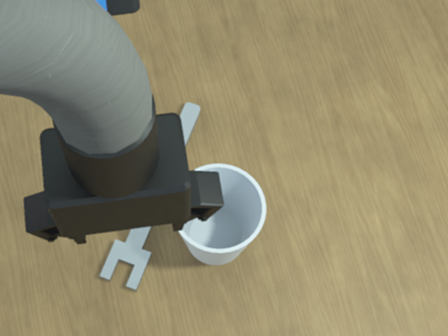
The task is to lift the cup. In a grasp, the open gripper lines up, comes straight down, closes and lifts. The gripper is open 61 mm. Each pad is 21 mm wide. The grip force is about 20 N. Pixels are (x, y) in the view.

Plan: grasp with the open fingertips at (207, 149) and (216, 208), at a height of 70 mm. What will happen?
It's held firmly, and lifts cleanly.
